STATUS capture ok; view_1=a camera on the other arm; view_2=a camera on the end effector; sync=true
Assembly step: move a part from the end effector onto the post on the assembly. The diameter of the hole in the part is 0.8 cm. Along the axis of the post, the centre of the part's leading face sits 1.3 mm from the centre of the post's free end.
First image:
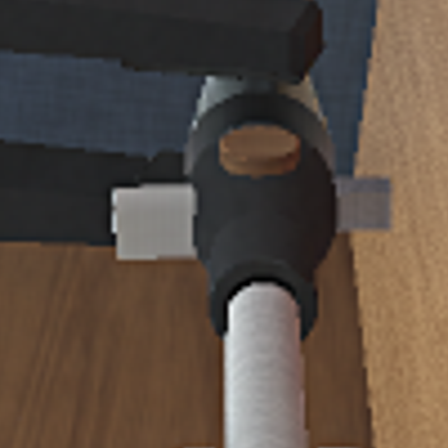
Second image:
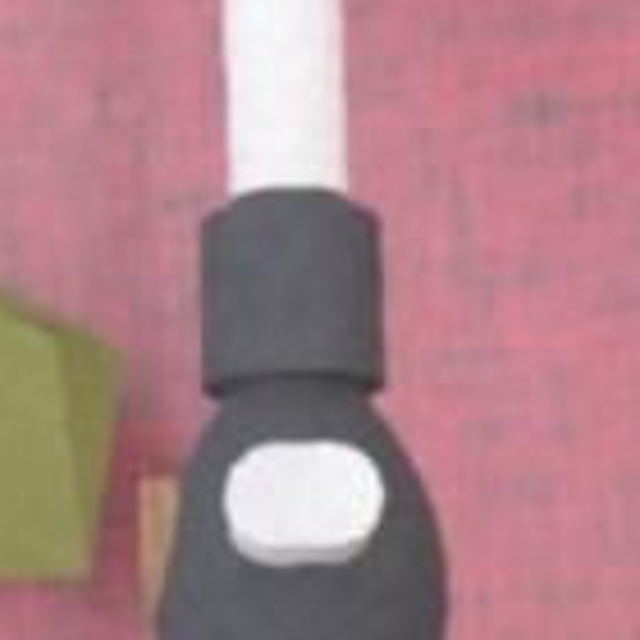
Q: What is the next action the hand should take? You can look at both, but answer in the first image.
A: It's lined up and straight, so push it straight on.
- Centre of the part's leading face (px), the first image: [263, 308]
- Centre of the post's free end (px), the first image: [263, 315]
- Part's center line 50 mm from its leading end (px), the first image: [258, 118]
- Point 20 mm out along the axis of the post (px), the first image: [261, 227]
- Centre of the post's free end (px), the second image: [289, 200]
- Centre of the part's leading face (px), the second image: [289, 220]
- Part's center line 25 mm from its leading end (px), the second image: [300, 610]
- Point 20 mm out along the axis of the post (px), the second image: [298, 510]
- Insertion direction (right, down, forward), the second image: [-0.03, -0.99, 0.13]
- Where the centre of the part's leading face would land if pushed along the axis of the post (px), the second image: [289, 200]
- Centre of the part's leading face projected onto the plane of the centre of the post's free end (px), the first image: [263, 315]
